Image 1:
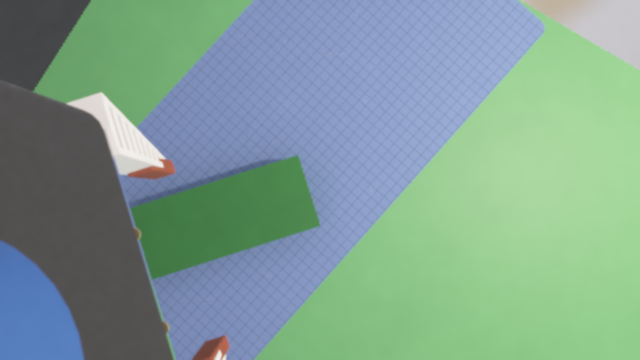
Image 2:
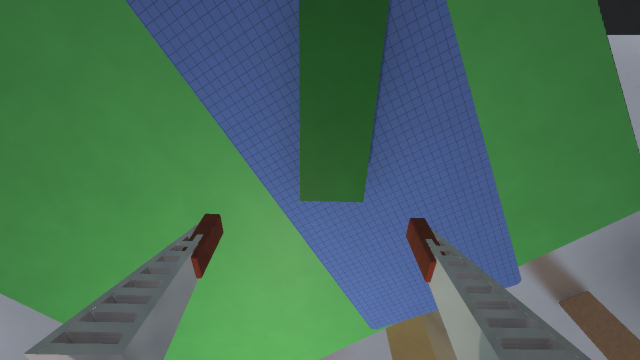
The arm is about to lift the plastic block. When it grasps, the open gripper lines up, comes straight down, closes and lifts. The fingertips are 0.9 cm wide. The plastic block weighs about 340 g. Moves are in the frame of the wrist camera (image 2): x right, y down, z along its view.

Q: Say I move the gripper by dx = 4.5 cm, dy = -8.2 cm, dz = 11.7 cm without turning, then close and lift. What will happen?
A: A finger hits the plastic block on the way in.
